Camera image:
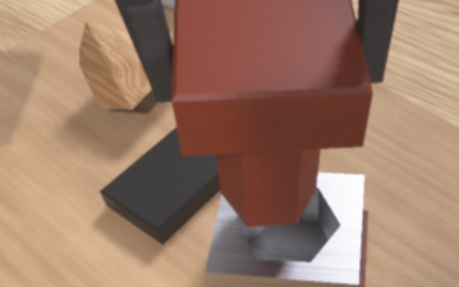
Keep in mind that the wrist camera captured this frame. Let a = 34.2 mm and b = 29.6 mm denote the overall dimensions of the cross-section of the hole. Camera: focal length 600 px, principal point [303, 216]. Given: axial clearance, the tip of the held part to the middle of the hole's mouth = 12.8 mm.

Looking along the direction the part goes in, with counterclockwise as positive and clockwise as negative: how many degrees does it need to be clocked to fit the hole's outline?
-11.2°
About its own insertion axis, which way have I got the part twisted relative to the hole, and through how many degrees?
Counterclockwise, through 11.2 degrees.
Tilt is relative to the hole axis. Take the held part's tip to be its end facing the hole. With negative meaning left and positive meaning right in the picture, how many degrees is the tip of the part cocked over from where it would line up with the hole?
-3.2°
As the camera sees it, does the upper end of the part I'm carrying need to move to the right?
No
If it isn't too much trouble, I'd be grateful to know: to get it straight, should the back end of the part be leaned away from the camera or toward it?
Away
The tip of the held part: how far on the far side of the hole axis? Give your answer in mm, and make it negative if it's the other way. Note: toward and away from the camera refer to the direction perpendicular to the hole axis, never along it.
3.1
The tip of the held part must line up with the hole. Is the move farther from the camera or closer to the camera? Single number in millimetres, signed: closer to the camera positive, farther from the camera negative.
3.1
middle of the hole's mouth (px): [288, 221]
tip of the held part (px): [269, 190]
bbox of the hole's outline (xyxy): [238, 184, 338, 262]
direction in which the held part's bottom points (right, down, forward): [-0.04, 0.55, 0.83]
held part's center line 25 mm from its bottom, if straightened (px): [263, 134]
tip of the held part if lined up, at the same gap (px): [286, 197]
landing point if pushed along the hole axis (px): [271, 215]
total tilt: 3.9°
